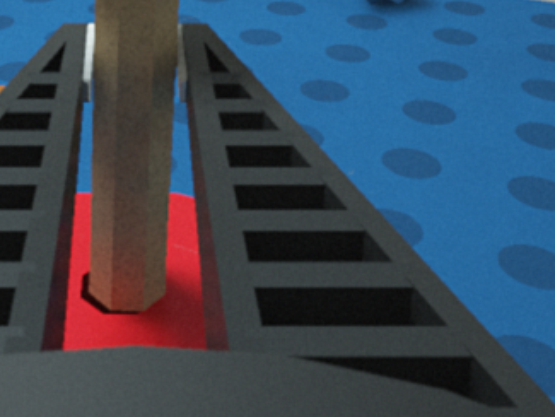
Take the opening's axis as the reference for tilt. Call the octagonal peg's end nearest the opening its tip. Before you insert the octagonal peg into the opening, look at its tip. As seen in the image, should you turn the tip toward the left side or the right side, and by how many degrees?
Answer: The right side, 2 degrees

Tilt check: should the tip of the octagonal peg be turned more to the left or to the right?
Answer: right

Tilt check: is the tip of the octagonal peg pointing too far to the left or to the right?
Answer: left

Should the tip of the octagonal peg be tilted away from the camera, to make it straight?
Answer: No

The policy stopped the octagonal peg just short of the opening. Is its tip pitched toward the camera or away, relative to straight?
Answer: Its tip is pitched away from the camera.

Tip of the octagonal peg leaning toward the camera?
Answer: No

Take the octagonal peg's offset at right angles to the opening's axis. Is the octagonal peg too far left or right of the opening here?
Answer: right

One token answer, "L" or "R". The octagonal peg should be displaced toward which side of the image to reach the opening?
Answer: L
